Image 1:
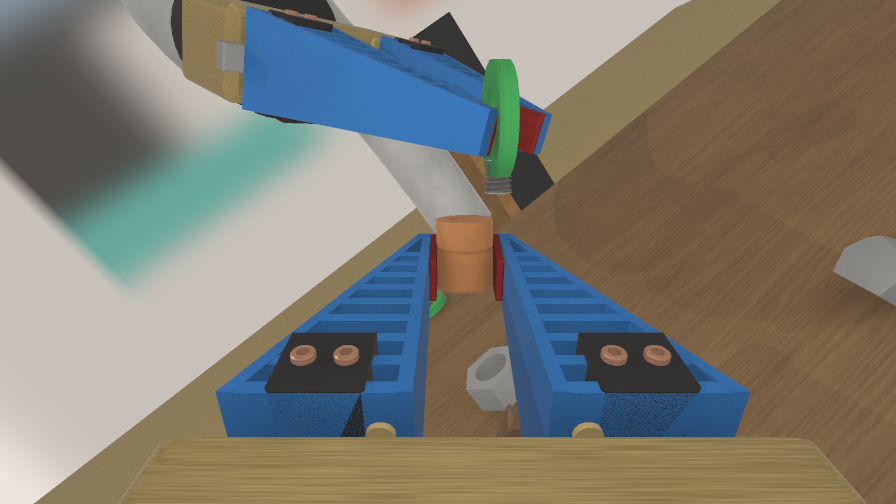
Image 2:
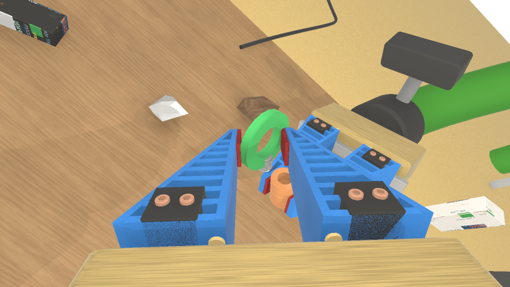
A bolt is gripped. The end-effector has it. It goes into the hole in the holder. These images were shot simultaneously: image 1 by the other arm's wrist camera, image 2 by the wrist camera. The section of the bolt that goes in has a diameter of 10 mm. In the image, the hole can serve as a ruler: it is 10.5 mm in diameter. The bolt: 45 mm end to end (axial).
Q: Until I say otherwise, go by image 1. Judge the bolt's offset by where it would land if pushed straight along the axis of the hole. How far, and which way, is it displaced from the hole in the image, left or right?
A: 11.7 mm right
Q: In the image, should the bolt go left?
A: Yes
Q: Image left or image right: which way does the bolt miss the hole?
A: Image right
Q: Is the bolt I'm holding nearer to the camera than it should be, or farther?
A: It's farther than it should be.
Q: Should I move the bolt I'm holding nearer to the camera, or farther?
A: I should move it nearer.
